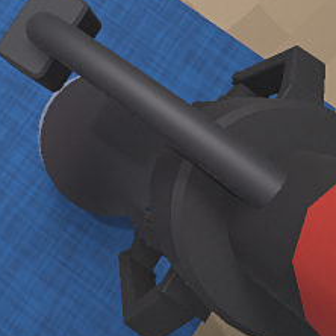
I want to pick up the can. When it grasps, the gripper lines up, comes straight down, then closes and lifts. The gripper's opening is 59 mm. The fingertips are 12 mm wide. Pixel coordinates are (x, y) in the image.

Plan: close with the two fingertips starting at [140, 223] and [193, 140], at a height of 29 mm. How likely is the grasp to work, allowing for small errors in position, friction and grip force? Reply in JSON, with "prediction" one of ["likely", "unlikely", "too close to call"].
{"prediction": "unlikely"}
